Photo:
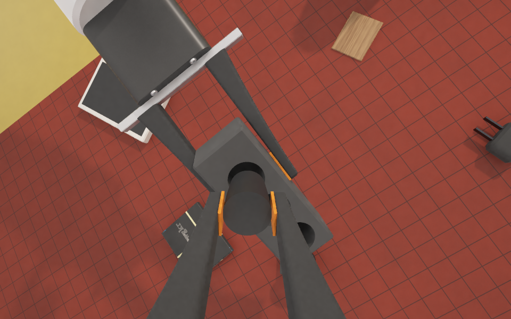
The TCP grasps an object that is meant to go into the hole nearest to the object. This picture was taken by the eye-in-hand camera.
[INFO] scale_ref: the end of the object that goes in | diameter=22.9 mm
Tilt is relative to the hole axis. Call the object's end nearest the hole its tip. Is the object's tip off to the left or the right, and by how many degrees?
The right, 5.9°
